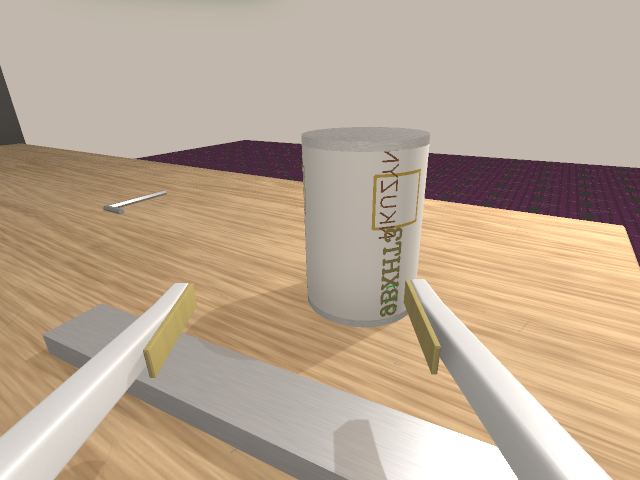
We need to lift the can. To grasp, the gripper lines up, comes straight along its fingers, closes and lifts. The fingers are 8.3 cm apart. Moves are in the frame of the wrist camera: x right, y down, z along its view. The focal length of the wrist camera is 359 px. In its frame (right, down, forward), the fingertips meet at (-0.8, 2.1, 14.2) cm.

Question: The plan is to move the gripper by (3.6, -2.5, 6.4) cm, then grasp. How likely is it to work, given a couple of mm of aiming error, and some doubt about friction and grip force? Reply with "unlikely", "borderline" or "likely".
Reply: unlikely
